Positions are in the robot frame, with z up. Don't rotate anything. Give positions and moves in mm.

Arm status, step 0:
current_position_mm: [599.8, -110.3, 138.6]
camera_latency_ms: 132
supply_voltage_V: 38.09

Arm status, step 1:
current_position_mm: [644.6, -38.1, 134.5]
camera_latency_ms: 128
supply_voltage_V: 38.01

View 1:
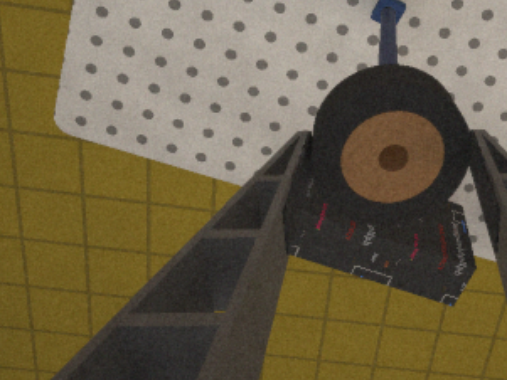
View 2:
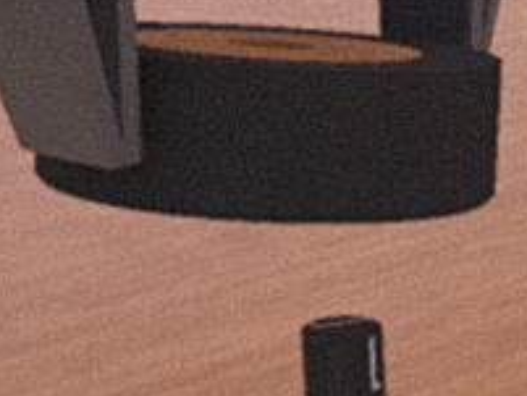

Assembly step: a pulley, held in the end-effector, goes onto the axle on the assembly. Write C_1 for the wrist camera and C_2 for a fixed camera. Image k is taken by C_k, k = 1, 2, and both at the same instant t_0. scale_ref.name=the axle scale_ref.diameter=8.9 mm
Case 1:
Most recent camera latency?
128 ms
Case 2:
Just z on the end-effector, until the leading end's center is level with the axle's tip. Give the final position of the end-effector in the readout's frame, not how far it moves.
[644.6, -38.1, 119.9]
